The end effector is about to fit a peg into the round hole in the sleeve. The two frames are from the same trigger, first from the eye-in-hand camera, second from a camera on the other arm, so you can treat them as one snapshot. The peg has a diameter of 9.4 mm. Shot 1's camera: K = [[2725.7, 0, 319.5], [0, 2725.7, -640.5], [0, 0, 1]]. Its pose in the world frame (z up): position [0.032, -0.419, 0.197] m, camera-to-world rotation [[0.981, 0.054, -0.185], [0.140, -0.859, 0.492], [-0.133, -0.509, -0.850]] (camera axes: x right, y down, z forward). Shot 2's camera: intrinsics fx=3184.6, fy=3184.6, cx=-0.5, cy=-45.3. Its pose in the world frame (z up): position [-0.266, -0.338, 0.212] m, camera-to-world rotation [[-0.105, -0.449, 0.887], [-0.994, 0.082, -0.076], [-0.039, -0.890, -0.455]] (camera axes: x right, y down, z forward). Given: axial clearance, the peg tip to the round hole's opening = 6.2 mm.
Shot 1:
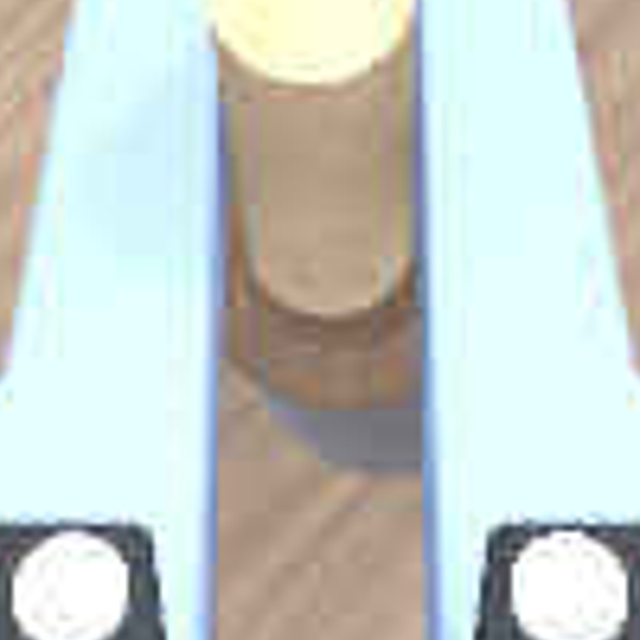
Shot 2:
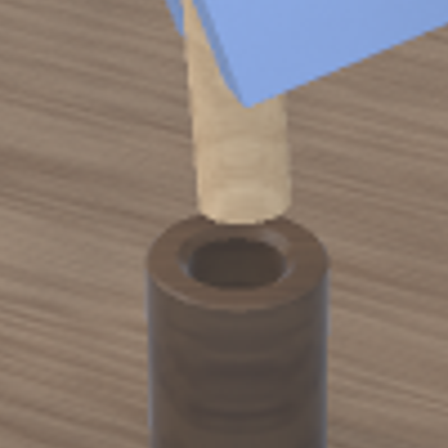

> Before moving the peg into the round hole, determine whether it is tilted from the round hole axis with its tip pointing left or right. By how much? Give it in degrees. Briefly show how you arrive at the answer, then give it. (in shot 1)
Tip at (329, 230)
30 mm back along its center line: (316, 55)
If it were straight, that would be at (246, 77)
The difference has a component of 69.2 px right
At about 21.15 px/mm, that's 69.2 / 21.15 = 3.3 mm
Its rear end leans asin(3.3 / 30) = 6° that way, so its tip points left
So: Left, 6°

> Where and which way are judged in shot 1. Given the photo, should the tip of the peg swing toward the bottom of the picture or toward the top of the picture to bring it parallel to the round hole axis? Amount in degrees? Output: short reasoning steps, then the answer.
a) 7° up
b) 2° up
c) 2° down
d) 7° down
Tip at (329, 230)
30 mm back along its center line: (316, 55)
If it were straight, that would be at (246, 77)
The difference has a component of 20.9 px toward the top of the picture
At about 21.17 px/mm, that's 20.9 / 21.17 = 1.0 mm
Its rear end leans asin(1.0 / 30) = 2° that way, so its tip points toward the bottom of the picture
So: b

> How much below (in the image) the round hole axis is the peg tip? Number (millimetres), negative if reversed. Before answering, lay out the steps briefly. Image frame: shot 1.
Tip at (329, 230), round hole at (343, 239)
Gap along the axis ≈ 6.2 mm
Pushed straight in, it lands at (343, 255)
Its miss has a component of 16.1 px toward the bottom of the picture
Scale that way ≈ 17.63 px/mm
Offset = 16.1 / 17.63 = 0.9 mm
So: 0.9
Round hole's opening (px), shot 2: (237, 256)
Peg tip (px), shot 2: (245, 202)
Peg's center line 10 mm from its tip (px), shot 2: (238, 113)
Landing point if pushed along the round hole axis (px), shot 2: (245, 255)

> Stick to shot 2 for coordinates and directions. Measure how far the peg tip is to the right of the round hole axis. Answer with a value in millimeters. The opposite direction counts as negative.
0.9

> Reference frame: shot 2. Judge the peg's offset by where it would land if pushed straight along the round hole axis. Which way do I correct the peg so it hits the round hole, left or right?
left
